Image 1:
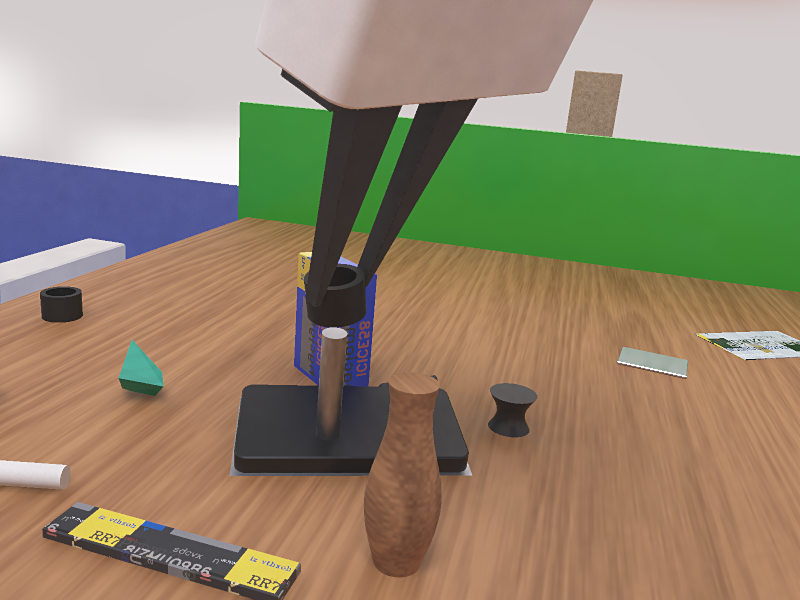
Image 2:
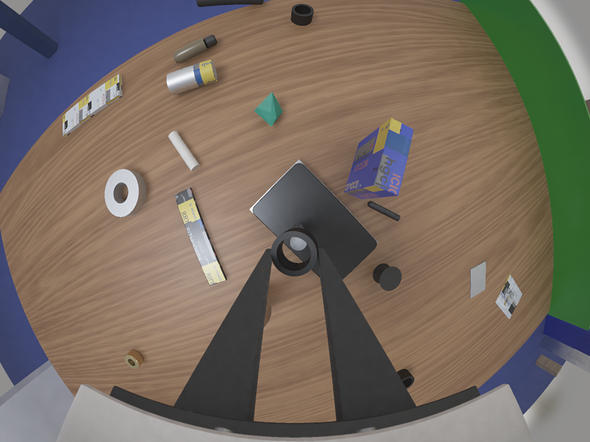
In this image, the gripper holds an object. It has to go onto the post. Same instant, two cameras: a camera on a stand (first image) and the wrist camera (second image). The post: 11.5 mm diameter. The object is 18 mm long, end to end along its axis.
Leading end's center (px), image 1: (337, 313)
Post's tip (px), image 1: (334, 333)
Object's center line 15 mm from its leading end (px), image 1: (334, 282)
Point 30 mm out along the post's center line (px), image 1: (338, 271)
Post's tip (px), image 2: (298, 242)
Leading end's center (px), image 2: (297, 248)
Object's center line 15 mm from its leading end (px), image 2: (294, 253)
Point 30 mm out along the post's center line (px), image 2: (299, 254)
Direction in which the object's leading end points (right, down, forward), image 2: [0.13, -0.08, 0.99]
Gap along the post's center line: 10.7 mm
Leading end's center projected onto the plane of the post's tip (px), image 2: (297, 244)
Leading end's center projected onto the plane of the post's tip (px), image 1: (335, 334)

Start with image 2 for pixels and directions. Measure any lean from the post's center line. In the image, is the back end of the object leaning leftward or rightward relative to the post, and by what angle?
Leftward, 8°

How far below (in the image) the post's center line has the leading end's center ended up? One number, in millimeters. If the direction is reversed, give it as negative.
+1.2

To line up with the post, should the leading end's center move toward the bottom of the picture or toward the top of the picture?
Up

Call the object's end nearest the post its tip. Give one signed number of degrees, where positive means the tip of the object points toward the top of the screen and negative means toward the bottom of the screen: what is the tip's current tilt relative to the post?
-3

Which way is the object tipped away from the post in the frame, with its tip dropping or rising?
dropping
